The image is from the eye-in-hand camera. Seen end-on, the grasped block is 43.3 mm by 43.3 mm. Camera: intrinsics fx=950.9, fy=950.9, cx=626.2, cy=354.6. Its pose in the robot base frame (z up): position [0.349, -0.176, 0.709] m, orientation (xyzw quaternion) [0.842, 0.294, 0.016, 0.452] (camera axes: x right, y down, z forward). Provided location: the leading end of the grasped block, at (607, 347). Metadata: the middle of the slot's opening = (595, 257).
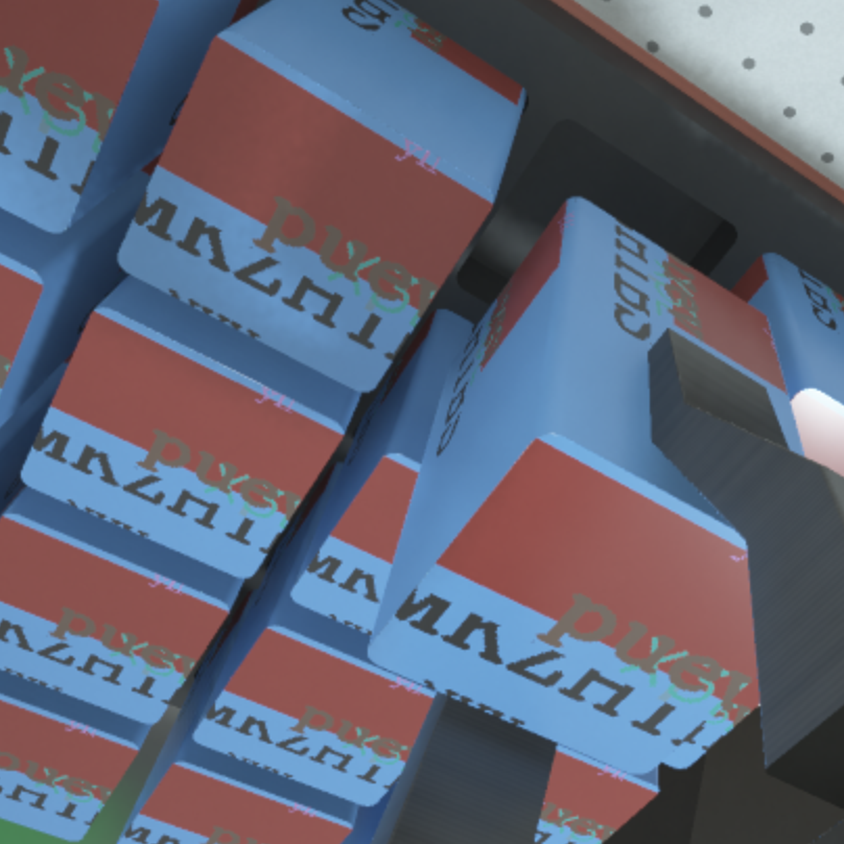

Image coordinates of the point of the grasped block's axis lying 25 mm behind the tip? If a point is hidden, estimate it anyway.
(605, 427)
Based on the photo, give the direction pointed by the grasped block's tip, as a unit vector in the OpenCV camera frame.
[0.00, -0.52, 0.85]
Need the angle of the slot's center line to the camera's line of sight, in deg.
25
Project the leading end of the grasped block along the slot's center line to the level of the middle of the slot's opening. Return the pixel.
(609, 265)
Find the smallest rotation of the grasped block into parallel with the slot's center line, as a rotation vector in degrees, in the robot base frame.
[0, 0, 0]
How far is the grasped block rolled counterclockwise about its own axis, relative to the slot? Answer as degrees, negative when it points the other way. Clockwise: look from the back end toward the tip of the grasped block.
-1
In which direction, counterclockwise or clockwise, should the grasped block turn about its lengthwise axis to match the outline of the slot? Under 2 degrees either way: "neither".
neither
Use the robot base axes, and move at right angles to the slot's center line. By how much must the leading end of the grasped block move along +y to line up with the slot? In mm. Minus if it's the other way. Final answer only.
-0.2
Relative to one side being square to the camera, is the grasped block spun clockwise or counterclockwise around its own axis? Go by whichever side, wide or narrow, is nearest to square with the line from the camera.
Clockwise
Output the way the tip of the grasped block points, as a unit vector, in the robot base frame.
[0.00, -0.43, -0.90]
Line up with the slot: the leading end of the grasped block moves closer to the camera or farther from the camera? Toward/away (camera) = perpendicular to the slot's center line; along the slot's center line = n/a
Closer
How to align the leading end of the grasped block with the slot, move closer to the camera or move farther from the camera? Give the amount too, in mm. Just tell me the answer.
1.6 mm closer
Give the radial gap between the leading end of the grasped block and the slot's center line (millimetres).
3.5
